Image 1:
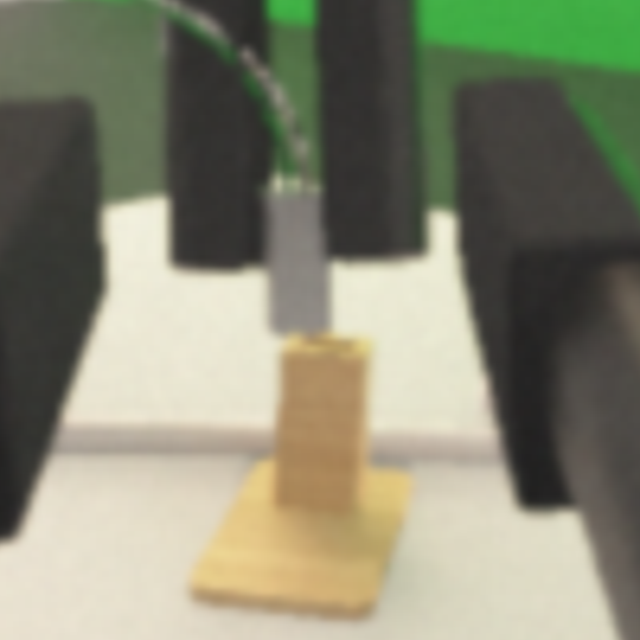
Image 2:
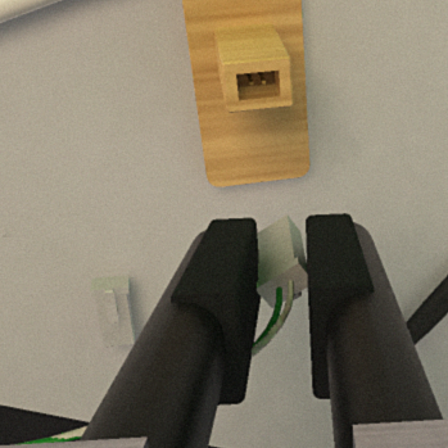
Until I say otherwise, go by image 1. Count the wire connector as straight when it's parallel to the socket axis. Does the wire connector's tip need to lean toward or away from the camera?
It needs to lean away from the camera.

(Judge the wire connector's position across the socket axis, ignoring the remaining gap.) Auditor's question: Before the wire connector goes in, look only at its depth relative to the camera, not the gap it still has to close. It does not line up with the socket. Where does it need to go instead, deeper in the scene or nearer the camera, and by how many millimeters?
Deeper in the scene, 28.0 mm

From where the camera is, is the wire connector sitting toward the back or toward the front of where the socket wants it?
front

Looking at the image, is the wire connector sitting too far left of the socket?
Yes

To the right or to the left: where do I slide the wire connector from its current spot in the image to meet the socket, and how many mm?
To the right, 4.3 mm

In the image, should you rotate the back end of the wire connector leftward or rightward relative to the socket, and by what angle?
Rightward, 4°

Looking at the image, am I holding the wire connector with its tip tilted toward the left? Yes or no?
No

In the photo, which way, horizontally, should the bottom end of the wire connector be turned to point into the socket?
Left
